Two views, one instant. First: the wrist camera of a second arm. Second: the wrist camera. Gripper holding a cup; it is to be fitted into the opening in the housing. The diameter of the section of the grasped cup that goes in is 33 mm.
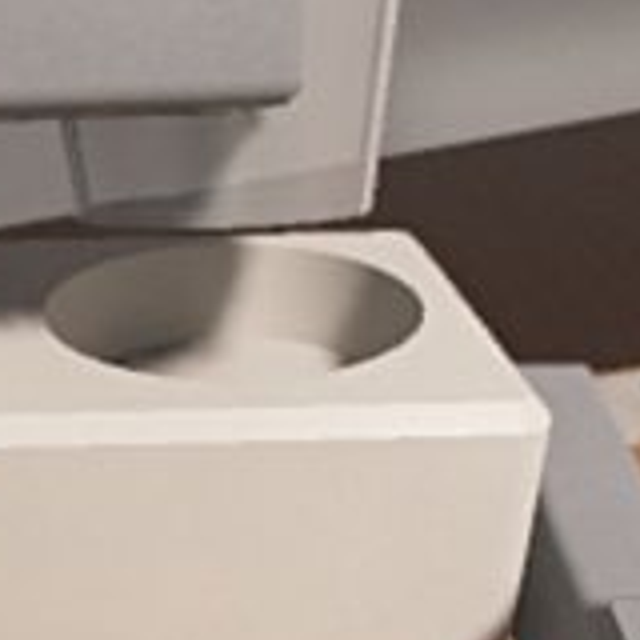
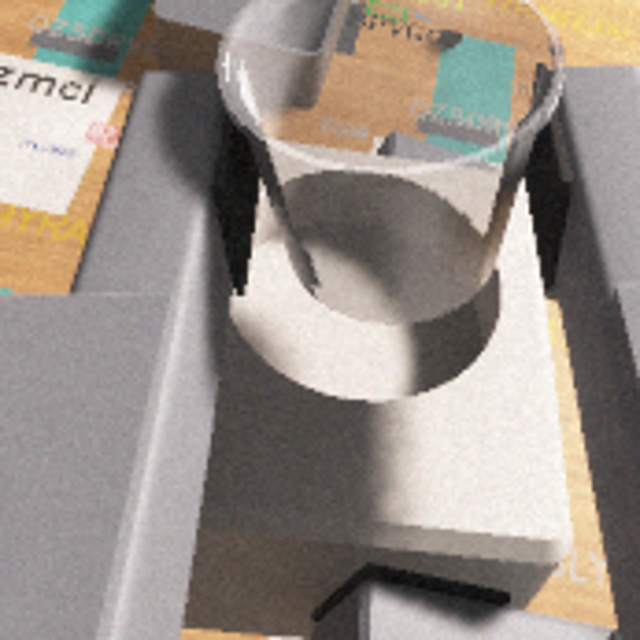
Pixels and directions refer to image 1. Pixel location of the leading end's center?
(223, 211)

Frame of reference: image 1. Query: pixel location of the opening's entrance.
(232, 300)

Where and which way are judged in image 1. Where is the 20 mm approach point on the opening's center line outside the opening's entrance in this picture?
(232, 132)

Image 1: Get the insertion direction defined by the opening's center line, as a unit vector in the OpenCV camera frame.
[0.02, 0.87, 0.49]

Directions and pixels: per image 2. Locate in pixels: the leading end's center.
(393, 233)

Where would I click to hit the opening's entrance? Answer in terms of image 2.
(365, 271)

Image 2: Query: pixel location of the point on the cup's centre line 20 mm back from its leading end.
(392, 140)

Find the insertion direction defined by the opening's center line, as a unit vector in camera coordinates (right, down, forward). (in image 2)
[-0.17, 0.74, 0.65]

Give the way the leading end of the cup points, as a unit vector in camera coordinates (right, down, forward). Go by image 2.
[0.00, 0.74, 0.67]

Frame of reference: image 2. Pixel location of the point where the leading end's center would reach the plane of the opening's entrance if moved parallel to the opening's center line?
(381, 279)

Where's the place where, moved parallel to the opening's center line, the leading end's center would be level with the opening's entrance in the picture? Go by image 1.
(223, 309)

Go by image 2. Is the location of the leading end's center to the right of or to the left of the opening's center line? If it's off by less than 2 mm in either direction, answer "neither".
right

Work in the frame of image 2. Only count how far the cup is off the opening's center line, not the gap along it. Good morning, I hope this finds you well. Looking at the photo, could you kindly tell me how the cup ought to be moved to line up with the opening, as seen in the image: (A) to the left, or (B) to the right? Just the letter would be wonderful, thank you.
A

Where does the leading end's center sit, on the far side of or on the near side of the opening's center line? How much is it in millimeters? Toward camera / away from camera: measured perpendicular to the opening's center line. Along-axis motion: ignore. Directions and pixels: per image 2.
0.9 mm to the near side

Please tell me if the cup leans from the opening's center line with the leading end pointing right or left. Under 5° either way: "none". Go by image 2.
right

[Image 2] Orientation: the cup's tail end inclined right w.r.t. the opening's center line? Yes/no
no

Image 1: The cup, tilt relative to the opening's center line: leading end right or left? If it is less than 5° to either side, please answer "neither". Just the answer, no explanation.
neither
